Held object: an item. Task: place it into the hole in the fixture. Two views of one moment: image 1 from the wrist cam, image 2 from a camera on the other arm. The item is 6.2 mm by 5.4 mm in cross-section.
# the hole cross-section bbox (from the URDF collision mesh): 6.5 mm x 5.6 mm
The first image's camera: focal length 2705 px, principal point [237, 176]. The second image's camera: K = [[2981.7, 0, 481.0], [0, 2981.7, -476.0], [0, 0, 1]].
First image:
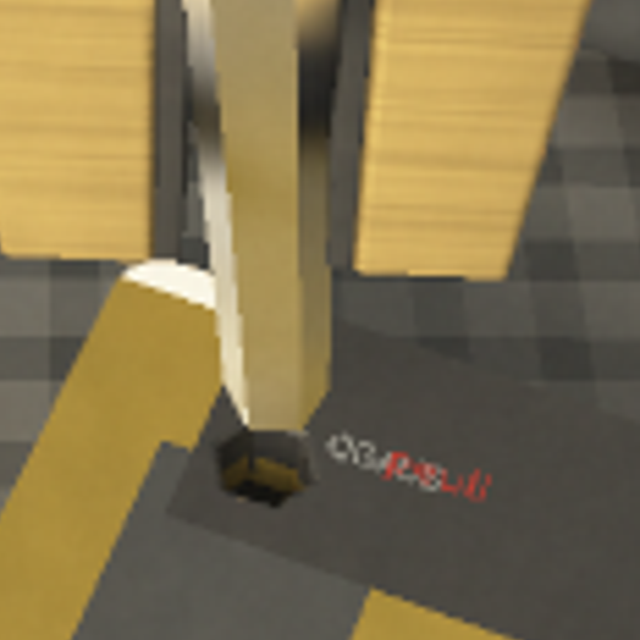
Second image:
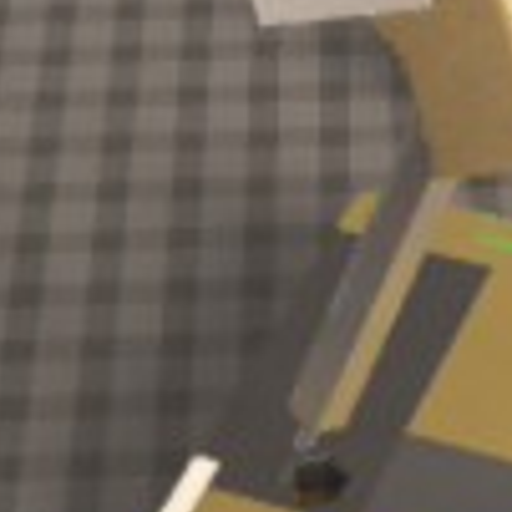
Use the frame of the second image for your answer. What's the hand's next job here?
Tilt the item's top 18 deg to the left and 8 deg away from the viewer, pivoting on its tip. Twist it 18 deg clockwise, as seen from its top. Shift the item 0.7 mm to the left. Then slide it straight in.
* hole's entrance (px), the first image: [264, 460]
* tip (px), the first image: [276, 388]
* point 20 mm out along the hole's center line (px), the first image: [295, 276]
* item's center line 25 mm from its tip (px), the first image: [271, 267]
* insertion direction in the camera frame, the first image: [-0.08, 0.61, 0.79]
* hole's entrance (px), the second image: [313, 480]
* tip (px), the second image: [317, 409]
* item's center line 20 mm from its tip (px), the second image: [379, 273]
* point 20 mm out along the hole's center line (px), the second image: [307, 324]
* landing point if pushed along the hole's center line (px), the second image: [320, 480]
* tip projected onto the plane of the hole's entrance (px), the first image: [263, 469]
